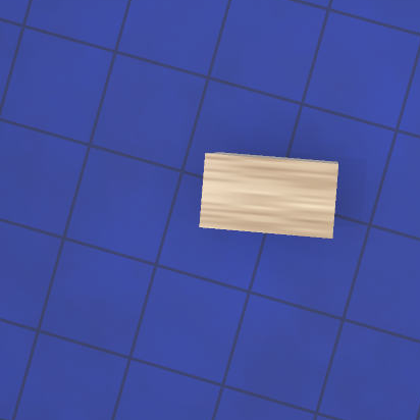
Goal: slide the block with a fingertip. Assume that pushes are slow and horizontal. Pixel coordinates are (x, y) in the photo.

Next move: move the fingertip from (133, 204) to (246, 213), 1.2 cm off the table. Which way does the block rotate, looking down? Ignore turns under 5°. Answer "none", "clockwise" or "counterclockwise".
counterclockwise
